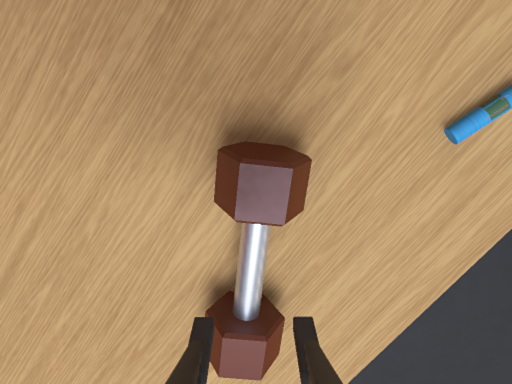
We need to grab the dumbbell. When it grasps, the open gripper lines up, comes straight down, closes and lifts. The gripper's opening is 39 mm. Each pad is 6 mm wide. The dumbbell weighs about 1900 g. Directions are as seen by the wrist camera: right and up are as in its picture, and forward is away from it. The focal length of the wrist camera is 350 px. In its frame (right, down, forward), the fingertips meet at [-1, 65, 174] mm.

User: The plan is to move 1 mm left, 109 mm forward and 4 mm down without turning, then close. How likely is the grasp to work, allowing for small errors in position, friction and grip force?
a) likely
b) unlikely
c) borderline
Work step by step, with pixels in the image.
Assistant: Open fingertips: [229, 277] and [277, 277]
Their height above the table: 48 mm
Way in: clear.
Between the pads: nothing. They close 5 mm short of it.
Answer: b
